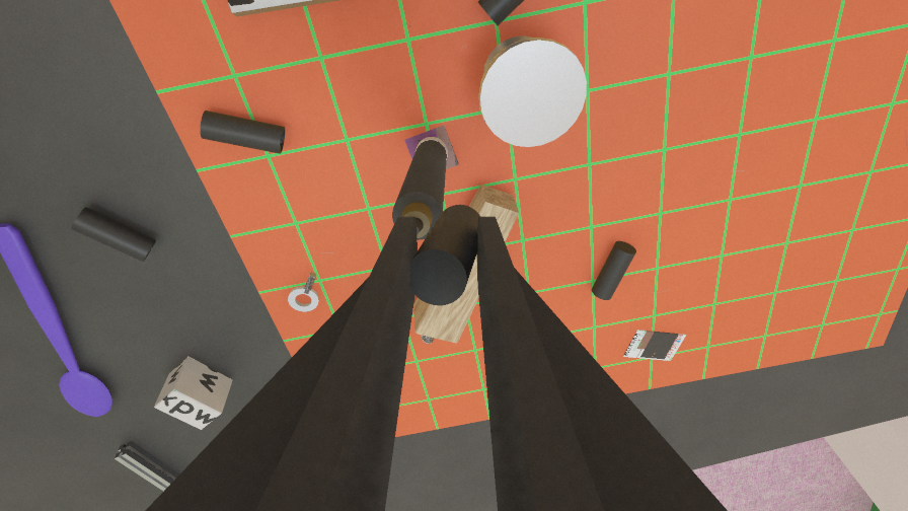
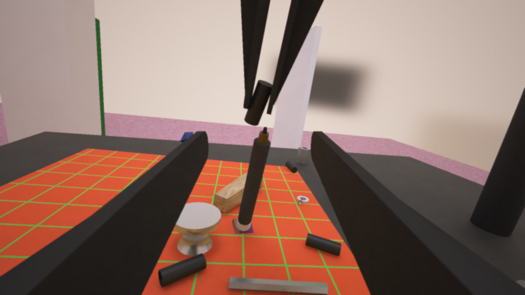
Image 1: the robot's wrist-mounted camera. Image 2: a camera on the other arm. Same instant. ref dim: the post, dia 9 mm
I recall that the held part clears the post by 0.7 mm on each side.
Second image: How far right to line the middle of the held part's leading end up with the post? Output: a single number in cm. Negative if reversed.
1.28
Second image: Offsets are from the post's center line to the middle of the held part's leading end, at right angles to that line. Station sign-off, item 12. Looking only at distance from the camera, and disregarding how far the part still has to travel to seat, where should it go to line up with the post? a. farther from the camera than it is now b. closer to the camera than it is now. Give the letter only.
a
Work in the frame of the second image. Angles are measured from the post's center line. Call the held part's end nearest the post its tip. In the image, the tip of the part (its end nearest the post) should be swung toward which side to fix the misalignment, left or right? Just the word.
right
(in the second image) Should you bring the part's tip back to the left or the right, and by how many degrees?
The right, 9.1°
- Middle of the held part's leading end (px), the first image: [460, 227]
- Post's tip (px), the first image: [414, 230]
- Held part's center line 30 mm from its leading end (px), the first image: [440, 270]
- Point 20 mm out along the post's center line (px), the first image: [408, 257]
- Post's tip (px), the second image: [265, 127]
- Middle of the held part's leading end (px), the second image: [251, 121]
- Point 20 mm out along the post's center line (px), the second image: [270, 105]
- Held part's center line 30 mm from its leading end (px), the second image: [264, 88]
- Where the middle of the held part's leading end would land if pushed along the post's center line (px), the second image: [250, 124]
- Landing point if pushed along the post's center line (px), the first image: [460, 224]
